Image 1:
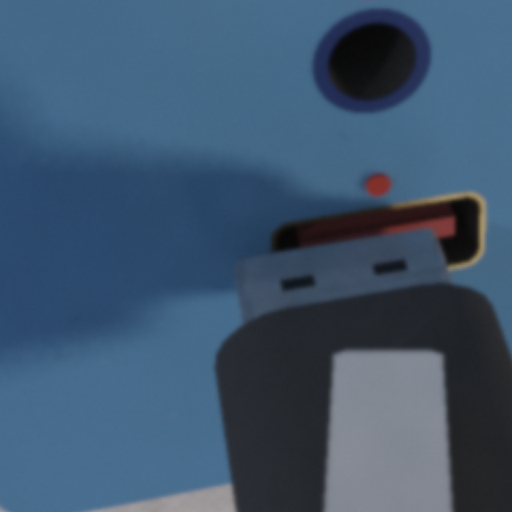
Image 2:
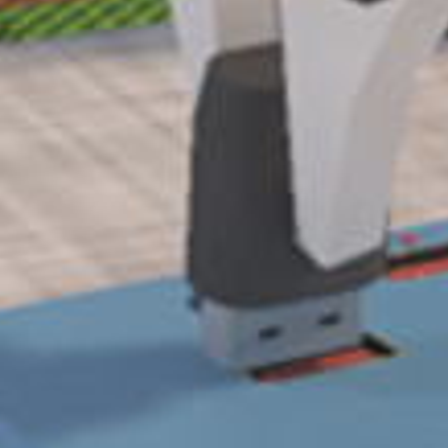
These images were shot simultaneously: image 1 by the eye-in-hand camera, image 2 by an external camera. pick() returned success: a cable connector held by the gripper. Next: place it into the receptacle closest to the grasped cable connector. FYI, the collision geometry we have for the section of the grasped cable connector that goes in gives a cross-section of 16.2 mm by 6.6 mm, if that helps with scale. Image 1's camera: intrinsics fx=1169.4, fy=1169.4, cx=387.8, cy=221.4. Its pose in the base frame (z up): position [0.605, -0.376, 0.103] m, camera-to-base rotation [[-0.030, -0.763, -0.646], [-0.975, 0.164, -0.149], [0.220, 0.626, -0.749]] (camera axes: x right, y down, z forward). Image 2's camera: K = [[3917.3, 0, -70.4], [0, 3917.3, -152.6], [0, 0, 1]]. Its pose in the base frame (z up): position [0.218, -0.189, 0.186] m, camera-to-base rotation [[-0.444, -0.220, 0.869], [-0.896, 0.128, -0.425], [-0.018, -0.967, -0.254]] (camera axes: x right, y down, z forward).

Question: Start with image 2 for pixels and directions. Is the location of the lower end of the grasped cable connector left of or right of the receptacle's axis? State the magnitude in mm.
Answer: 3 mm left
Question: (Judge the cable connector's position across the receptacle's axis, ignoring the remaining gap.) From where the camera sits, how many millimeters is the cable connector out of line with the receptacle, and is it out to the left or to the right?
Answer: 3 mm, to the left
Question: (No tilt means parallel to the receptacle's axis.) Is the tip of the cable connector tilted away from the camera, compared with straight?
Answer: Yes
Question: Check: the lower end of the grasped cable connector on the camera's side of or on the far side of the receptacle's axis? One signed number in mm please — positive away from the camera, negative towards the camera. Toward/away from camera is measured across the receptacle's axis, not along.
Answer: -2
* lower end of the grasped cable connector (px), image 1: (336, 268)
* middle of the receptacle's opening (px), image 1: (380, 244)
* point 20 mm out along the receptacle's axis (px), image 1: (442, 429)
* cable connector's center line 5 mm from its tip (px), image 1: (348, 315)
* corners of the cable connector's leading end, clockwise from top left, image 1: (232, 257), (435, 223), (433, 278), (240, 312)
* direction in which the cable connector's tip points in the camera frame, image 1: [-0.22, -0.70, 0.68]
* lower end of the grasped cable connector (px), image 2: (280, 345)
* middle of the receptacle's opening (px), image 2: (314, 357)
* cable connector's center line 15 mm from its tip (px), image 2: (288, 213)
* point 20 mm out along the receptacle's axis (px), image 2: (316, 174)
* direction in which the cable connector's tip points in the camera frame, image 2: [-0.02, 0.94, 0.34]
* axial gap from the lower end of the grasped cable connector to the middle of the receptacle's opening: 2 mm
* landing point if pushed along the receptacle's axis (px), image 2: (280, 364)
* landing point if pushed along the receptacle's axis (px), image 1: (332, 252)
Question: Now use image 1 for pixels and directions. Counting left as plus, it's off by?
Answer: 4 mm
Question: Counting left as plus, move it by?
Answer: -4 mm
